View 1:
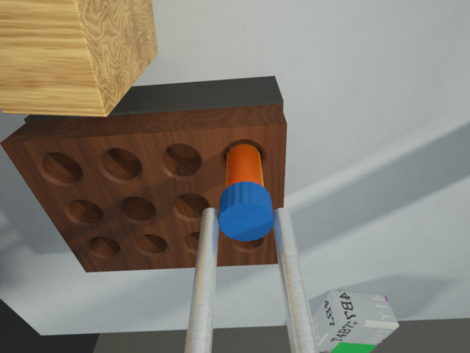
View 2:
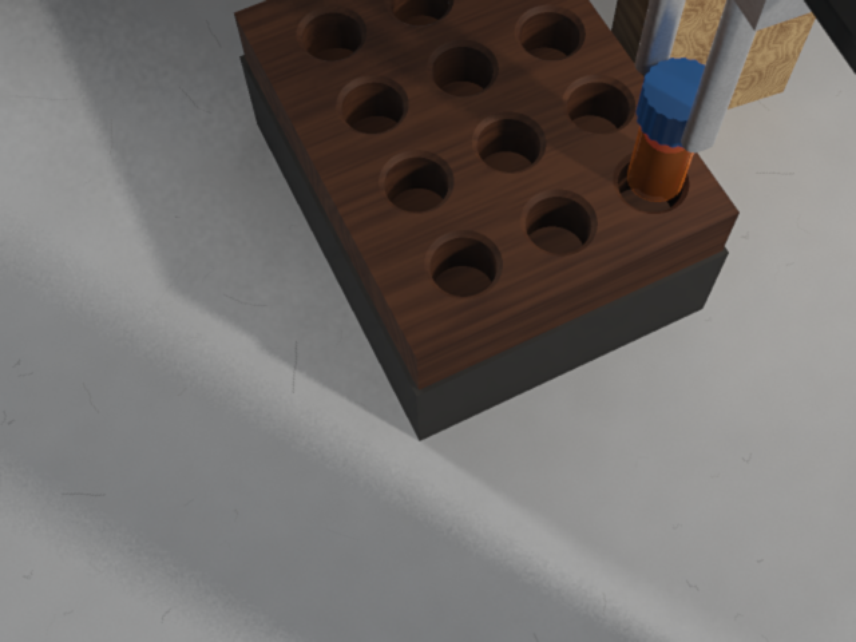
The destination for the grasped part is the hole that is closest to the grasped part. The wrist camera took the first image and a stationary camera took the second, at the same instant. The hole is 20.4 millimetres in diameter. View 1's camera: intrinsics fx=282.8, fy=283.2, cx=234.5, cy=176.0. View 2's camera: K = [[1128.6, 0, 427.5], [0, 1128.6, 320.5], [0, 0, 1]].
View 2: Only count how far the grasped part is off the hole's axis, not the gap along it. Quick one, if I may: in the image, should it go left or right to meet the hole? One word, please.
left

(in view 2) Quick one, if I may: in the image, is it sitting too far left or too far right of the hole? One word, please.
right

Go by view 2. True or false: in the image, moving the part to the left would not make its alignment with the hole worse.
True

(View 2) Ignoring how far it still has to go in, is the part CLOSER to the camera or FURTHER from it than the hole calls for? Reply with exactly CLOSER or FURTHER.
FURTHER

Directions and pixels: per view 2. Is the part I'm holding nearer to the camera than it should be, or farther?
It's farther than it should be.
